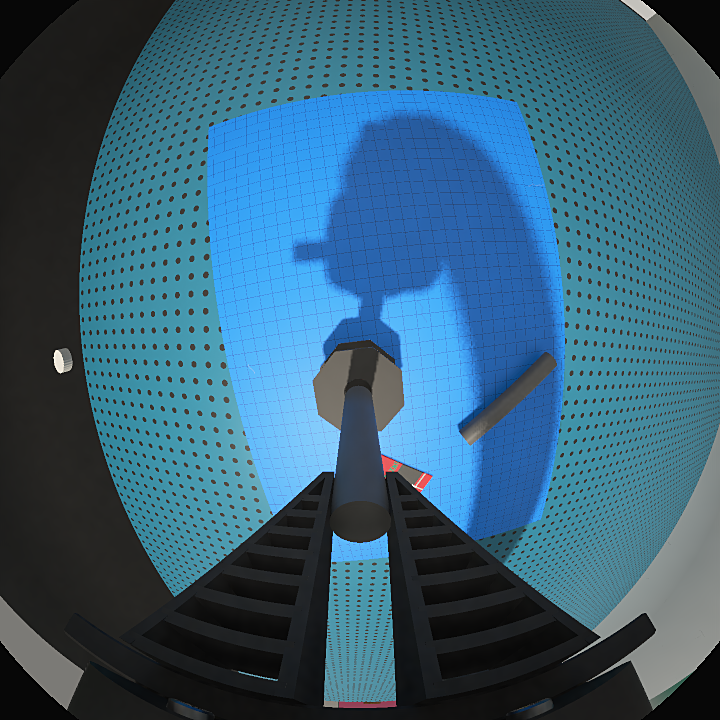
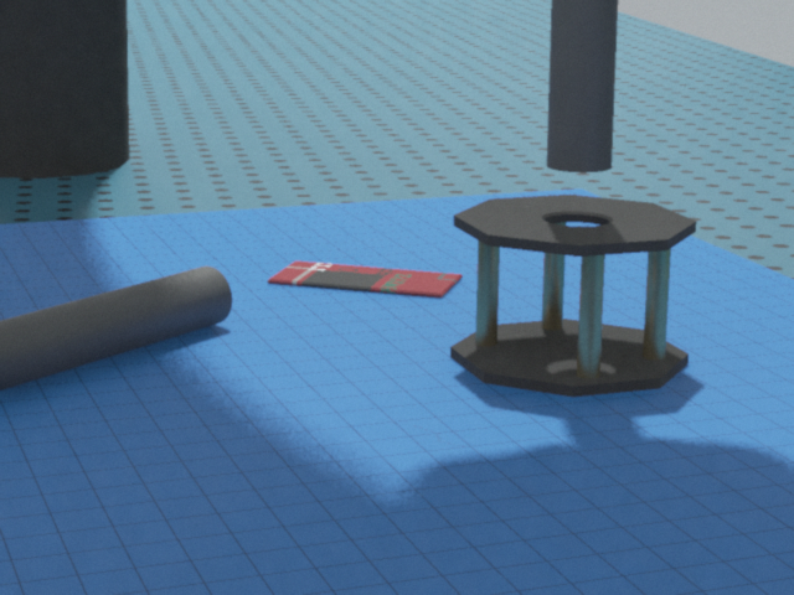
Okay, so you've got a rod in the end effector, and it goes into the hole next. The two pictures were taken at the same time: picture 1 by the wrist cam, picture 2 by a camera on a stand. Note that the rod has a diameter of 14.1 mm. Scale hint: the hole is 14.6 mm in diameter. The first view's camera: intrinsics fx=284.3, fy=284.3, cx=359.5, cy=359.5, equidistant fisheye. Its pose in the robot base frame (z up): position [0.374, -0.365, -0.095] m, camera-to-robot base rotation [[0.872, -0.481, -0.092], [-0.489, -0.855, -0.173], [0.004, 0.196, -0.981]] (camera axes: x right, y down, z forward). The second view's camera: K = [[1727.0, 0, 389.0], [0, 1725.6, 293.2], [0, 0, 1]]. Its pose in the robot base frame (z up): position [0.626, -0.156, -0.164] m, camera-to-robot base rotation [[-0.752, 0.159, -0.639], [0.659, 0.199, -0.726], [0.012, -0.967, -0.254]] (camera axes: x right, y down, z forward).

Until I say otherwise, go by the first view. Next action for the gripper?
It's lined up and straight, so guide it straight in.
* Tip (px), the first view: [358, 398]
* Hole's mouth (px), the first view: [358, 392]
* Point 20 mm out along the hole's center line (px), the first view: [358, 404]
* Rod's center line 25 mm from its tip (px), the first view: [358, 418]
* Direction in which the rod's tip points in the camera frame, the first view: [-0.01, -0.20, 0.98]
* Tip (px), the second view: [579, 166]
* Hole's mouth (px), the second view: [577, 218]
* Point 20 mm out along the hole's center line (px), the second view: [580, 128]
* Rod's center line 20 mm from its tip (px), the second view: [582, 74]
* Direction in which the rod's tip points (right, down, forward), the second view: [-0.01, 0.97, 0.25]
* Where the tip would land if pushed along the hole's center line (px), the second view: [576, 218]
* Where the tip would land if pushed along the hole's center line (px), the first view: [358, 392]
